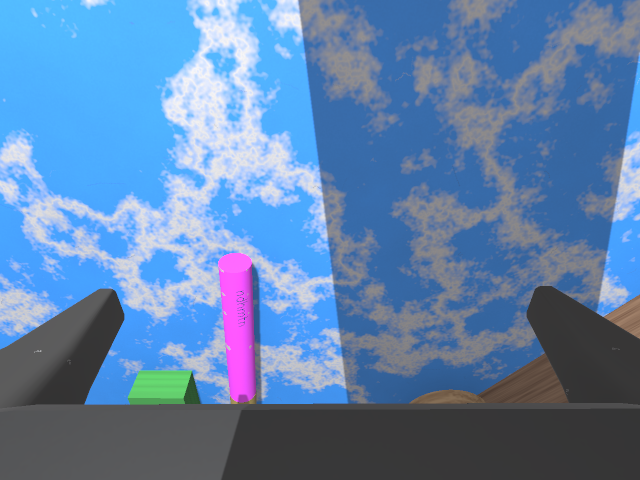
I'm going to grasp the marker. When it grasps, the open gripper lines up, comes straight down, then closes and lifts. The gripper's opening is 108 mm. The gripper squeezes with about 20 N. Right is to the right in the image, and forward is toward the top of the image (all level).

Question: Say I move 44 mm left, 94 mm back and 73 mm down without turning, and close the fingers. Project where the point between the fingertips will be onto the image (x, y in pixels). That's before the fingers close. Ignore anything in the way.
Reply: [239, 338]

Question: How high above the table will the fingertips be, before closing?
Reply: 16 mm

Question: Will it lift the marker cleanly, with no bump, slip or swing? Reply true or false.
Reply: false

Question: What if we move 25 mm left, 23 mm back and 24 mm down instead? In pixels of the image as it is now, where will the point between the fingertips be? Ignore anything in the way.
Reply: [251, 304]

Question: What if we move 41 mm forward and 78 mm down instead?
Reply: [324, 70]

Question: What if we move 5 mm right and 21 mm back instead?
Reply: [341, 356]

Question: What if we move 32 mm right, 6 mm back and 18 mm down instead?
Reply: [429, 276]
